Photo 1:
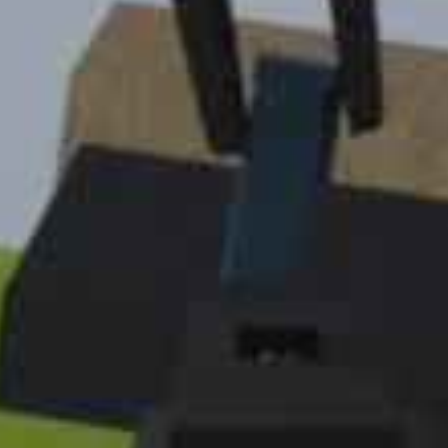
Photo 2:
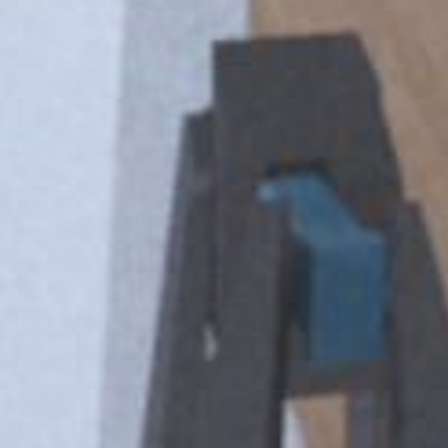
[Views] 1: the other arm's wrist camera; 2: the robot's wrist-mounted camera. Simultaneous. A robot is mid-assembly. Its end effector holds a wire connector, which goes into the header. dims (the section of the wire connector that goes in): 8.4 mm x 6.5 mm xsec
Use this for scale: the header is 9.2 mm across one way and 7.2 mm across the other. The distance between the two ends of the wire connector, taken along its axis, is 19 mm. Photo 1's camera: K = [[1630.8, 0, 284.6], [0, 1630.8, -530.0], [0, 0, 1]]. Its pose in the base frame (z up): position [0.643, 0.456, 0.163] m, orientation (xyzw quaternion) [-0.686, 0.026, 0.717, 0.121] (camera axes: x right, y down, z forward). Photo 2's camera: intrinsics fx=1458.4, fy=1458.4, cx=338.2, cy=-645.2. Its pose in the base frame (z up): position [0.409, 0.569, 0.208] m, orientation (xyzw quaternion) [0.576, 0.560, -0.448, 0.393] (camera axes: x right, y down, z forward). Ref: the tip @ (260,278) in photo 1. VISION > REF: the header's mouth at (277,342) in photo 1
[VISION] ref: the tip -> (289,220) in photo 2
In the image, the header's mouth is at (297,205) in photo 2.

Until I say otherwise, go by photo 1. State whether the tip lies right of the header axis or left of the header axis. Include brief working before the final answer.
Tip at (260,278), header at (277,342)
Gap along the axis ≈ 4.9 mm
Pushed straight in, it lands at (260,339)
Its miss has a component of 17.0 px left
Scale that way ≈ 11.49 px/mm
Offset = 17.0 / 11.49 = 1.5 mm
Final answer: Left
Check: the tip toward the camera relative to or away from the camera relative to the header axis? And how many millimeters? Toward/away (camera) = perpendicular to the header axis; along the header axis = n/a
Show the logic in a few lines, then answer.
Photo 1: tip at (260,278), header at (277,342)
Photo 2: tip at (289,220), header at (297,205)
Let g be the gap along the axis, d the offset away from photo 1's camera, and s the offset to the right in photo 1
s ≈ -1.5 mm
In photo 1 it looks 5.0 mm out along the axis: 0.96 g + 0.28 d = 5.0
In photo 2 it looks 1.0 mm out along the axis: 0.46 g - 0.86 d + 0.22 s = 1.0
Solving: g = 4.9 mm, d = 1.1 mm
Final answer: 1.1 mm away
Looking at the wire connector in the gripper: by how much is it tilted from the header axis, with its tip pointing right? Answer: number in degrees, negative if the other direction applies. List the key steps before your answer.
Tip at (260,278)
10 mm back along its center line: (280,158)
If it were straight, that would be at (261,157)
The difference has a component of 19.5 px right
At about 11.18 px/mm, that's 19.5 / 11.18 = 1.7 mm
Its rear end leans asin(1.7 / 10) = 10° that way, so its tip points left
Final answer: -10
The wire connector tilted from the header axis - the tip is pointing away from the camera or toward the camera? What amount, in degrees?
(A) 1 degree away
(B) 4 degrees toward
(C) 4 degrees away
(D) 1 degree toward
B
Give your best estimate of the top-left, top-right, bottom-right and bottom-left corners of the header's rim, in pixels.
(237,326), (318,326), (320,359), (234,359)
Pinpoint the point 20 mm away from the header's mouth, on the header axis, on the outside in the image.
(277,98)
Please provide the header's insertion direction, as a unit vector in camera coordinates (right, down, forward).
[0.00, 0.98, -0.21]
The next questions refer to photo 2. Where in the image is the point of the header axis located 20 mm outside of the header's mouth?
(324,311)
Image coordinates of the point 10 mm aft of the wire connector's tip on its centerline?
(319,262)
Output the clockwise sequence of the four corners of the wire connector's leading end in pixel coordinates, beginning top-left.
(260,180), (319,173), (317,259), (257,268)
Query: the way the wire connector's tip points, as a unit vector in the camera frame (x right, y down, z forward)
[-0.33, 0.14, 0.93]
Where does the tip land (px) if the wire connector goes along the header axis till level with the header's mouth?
(283,196)
